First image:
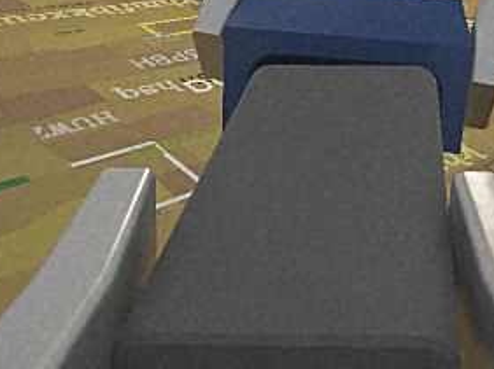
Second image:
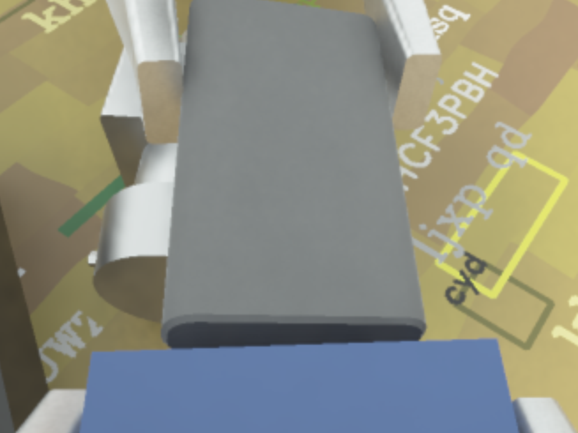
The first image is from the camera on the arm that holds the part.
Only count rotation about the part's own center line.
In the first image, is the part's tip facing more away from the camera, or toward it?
Away

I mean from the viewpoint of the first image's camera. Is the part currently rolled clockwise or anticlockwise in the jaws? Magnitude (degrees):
5 degrees anticlockwise

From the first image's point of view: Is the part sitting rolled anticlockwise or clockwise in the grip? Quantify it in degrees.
5 degrees anticlockwise

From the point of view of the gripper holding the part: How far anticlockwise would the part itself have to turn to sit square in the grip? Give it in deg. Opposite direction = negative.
-5
